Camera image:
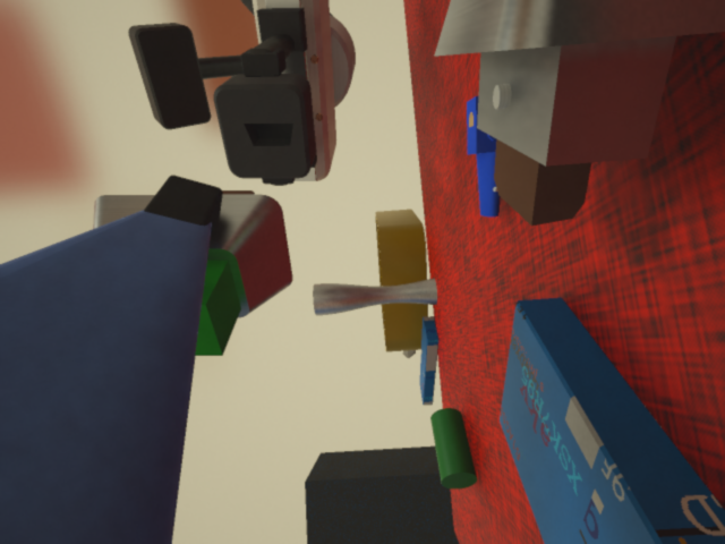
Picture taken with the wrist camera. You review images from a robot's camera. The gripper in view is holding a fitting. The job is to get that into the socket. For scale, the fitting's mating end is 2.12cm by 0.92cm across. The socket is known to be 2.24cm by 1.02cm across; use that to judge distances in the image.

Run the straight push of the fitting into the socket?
Yes. It's lined up and straight, so slide it straight in.
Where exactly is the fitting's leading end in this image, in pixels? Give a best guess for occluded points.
(227, 201)
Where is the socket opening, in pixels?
(270, 134)
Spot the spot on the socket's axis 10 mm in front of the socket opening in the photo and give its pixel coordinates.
(265, 142)
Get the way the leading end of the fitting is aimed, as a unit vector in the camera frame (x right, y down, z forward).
[0.03, -0.60, 0.80]
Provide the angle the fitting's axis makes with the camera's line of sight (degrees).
33
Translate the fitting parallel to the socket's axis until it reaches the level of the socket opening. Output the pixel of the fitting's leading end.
(270, 134)
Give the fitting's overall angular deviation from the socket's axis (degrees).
1
